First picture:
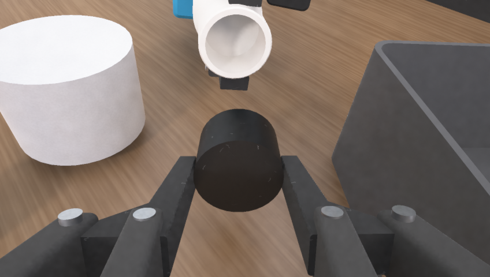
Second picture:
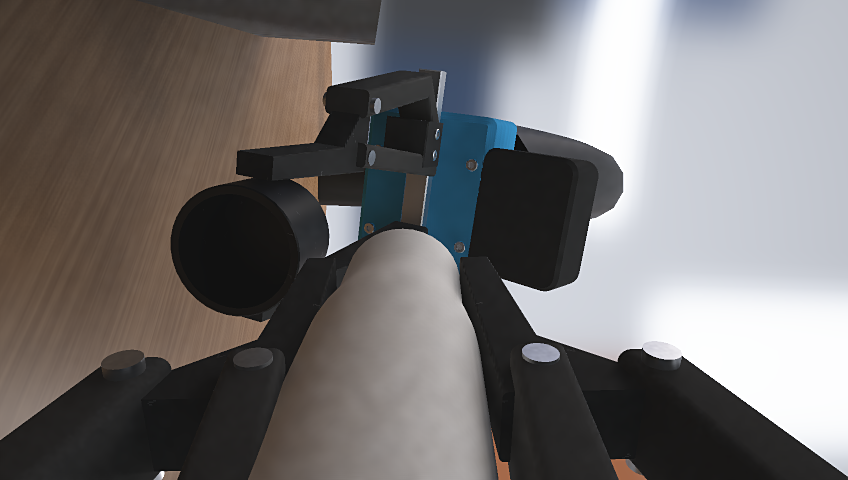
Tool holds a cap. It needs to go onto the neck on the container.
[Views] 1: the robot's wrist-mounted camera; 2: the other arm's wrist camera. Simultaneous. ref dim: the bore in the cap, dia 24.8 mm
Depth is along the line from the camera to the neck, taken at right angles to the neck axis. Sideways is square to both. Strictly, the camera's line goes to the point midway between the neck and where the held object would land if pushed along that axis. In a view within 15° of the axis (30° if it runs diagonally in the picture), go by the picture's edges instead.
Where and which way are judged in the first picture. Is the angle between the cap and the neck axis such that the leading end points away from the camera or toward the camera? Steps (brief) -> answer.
Leading end at (238, 142)
20 mm back along its center line: (238, 175)
If it were straight, that would be at (245, 180)
The difference has a component of 5.6 px toward the camera
At about 2.19 px/mm, that's 5.6 / 2.19 = 2.6 mm
Its rear end leans asin(2.6 / 20) = 7° that way, so its leading end points away from the camera
Answer: away
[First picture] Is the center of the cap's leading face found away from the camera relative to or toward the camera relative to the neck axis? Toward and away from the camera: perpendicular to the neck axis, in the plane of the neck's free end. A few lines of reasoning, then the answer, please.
The first picture: leading end at (238, 142), neck at (235, 45)
The second picture: leading end at (233, 252), neck at (403, 281)
Let g be the gap along the axis, d the offset away from the first picture's camera, and s the offset to the right in the first picture
s ≈ -5.8 mm
In the first picture it looks 34.1 mm out along the axis: 0.37 g + 0.93 d + 0.07 s = 34.1
In the second picture it looks -36.4 mm across the axis (right is positive): -0.99 d + 0.15 s = -36.4
Solving: g = 3.1 mm, d = 35.9 mm
Answer: away
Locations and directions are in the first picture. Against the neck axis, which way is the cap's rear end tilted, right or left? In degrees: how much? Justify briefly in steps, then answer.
Leading end at (238, 142)
20 mm back along its center line: (238, 175)
If it were straight, that would be at (245, 180)
The difference has a component of 5.1 px left
At about 3.08 px/mm, that's 5.1 / 3.08 = 1.7 mm
Its rear end leans asin(1.7 / 20) = 5° that way, so its leading end points right
Answer: left, 5°
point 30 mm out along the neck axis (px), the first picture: (248, 92)
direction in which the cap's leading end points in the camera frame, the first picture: [-0.02, -0.52, 0.86]
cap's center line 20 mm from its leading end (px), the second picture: (270, 234)
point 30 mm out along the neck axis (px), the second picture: (409, 237)
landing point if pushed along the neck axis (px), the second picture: (228, 257)
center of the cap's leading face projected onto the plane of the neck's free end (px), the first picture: (237, 137)
